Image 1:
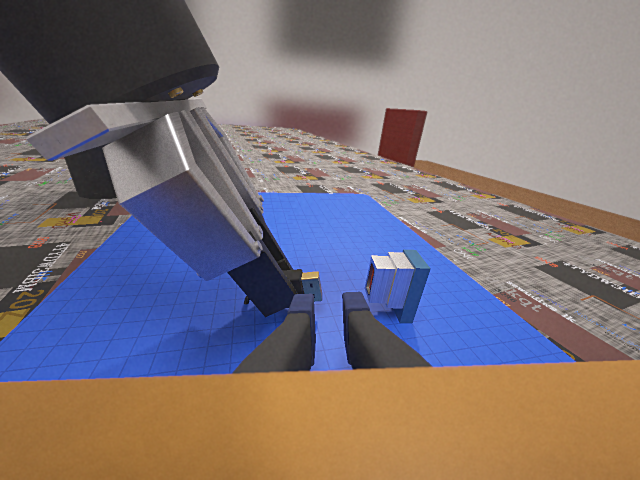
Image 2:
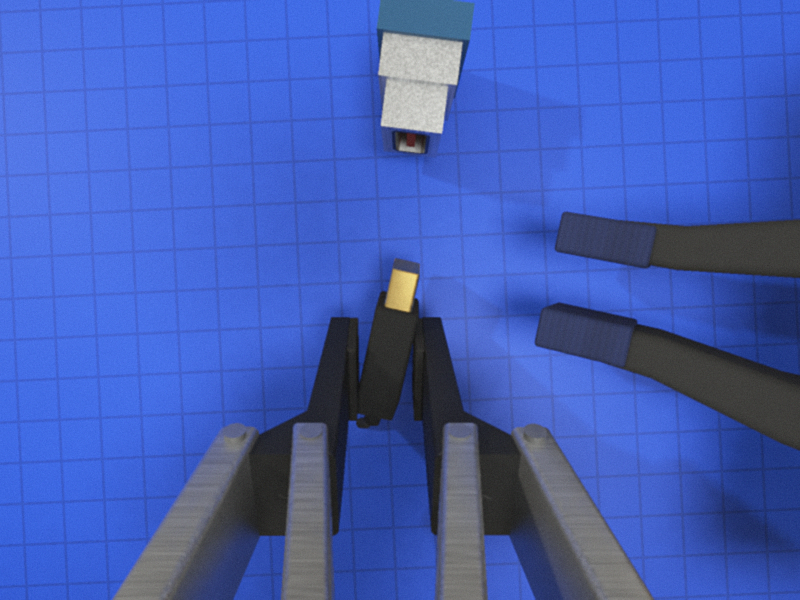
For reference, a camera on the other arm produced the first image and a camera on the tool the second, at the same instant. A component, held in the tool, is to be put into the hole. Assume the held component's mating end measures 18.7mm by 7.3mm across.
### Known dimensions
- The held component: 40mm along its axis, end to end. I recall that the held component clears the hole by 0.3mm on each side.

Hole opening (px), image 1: x=370, y=279
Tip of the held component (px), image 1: x=320, y=286
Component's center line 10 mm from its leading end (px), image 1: x=304, y=287
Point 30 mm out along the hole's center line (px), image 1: x=323, y=277
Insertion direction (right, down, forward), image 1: [0.99, 0.05, 0.09]
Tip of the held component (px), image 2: x=406, y=265
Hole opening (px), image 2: x=410, y=143
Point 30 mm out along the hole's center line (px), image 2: x=395, y=257
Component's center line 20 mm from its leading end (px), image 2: x=391, y=336
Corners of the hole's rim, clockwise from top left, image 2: x=395, y=131, x=427, y=135, x=424, y=153, x=395, y=149
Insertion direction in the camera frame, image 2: [0.13, -0.99, 0.00]
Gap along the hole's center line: 0.0315 m
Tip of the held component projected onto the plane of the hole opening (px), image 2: x=422, y=148
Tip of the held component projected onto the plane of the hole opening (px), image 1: x=370, y=287
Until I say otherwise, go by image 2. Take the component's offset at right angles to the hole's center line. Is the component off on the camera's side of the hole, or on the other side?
the other side
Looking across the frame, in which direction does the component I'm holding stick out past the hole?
To the right.
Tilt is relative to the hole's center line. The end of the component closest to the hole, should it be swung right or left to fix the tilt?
It should be swung left.
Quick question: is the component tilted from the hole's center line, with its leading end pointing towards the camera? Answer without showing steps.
Yes
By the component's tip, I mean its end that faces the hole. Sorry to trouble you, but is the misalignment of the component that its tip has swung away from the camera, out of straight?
No
